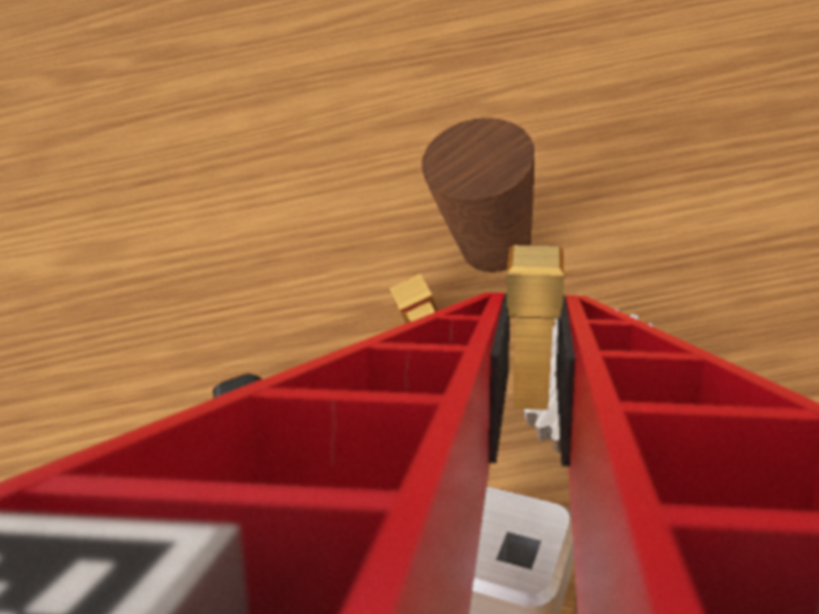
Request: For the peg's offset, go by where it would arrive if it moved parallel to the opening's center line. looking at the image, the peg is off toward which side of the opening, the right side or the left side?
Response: the right side

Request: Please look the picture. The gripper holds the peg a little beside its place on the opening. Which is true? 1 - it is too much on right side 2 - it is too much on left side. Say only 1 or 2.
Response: 1

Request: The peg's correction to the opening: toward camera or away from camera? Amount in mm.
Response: Toward camera, 20 mm.

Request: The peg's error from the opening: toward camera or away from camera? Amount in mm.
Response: Away from camera, 20 mm.

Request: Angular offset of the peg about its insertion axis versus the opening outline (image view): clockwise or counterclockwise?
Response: counterclockwise

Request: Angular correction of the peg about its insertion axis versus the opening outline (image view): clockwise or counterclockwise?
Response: clockwise

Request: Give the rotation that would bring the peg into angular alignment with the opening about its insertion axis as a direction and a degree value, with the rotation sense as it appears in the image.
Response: clockwise 14.7 deg
